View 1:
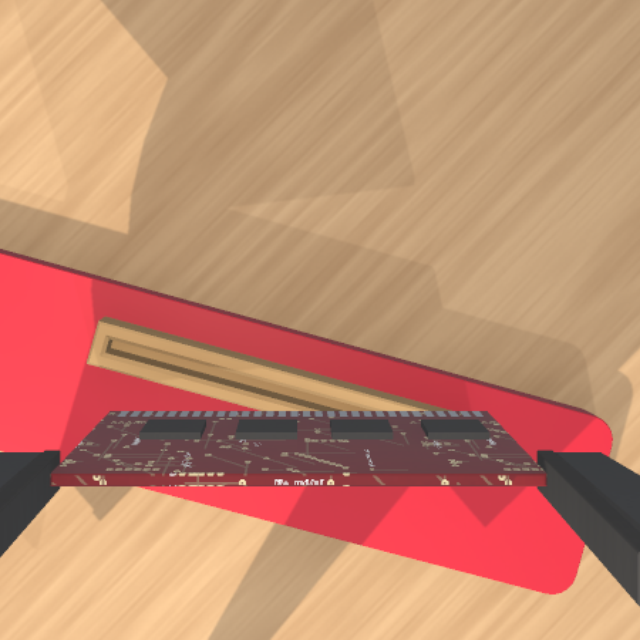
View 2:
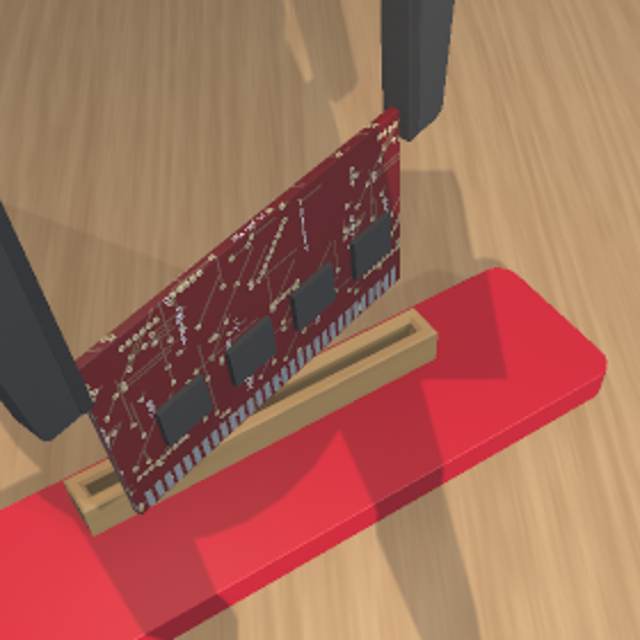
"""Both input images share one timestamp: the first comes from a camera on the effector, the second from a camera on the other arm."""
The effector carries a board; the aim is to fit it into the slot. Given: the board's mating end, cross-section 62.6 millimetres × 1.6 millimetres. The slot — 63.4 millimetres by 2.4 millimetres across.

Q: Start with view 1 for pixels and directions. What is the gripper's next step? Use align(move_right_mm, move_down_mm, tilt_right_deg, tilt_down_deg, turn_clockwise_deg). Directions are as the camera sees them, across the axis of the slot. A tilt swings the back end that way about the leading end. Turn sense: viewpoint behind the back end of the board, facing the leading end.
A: align(-1.8, -2.5, 3, 0, 16)
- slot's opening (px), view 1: [287, 395]
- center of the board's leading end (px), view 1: [298, 415]
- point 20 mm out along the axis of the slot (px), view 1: [292, 425]
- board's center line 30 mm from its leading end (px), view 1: [298, 471]
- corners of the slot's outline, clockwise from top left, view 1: [110, 340], [463, 435], [459, 449], [106, 354]
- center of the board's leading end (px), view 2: [277, 386]
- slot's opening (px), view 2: [260, 401]
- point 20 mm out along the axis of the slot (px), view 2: [248, 314]
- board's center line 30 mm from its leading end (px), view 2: [251, 247]
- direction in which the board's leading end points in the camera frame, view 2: [0.02, 0.50, 0.86]
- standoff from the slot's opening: 4 mm
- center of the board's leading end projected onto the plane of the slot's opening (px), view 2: [279, 402]
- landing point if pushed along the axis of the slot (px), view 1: [297, 409]
